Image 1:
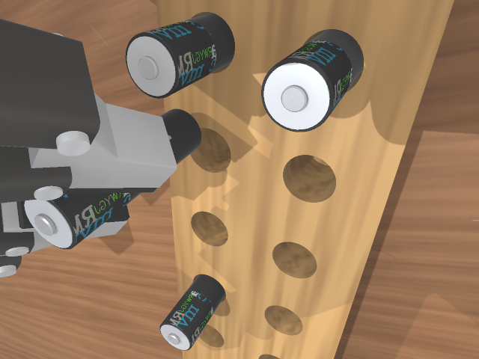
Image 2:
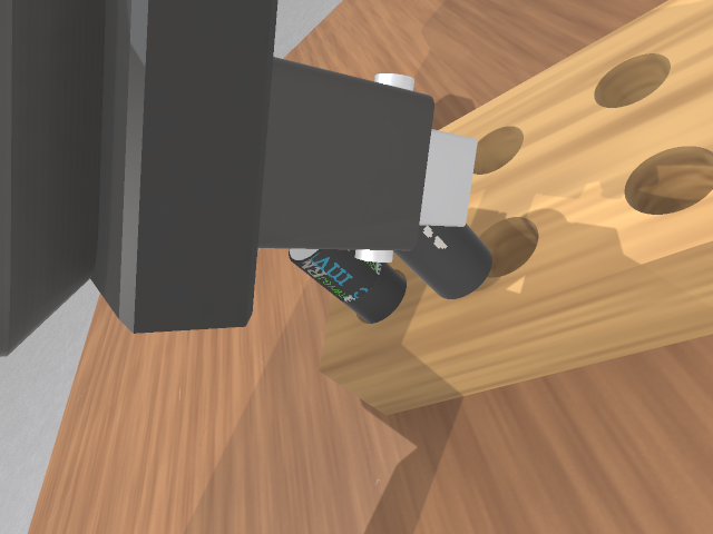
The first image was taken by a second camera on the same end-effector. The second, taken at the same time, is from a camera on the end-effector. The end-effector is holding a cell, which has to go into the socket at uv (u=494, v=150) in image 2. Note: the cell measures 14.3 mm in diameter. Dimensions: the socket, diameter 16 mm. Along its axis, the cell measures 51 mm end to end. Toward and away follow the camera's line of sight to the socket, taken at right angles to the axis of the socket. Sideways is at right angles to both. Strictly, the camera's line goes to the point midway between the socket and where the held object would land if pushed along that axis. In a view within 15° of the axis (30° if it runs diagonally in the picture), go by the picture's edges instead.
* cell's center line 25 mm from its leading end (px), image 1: [128, 167]
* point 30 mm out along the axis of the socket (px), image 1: [270, 242]
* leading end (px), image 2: [462, 271]
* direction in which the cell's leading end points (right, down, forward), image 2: [0.63, 0.55, 0.55]
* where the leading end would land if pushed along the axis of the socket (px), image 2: [473, 282]
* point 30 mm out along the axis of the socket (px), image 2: [428, 61]
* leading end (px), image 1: [182, 130]
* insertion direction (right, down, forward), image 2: [0.63, 0.55, 0.55]
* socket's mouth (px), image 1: [308, 179]
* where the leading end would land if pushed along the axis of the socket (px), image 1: [190, 125]
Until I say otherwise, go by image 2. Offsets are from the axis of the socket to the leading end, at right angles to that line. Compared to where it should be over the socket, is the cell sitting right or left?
left
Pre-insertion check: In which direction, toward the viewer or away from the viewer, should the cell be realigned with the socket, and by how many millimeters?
Away from the viewer, 34 mm
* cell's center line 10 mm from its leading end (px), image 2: [436, 244]
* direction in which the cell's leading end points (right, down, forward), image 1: [0.44, -0.49, 0.76]
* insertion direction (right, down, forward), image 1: [0.44, -0.49, 0.76]
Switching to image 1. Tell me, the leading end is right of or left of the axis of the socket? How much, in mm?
37 mm left
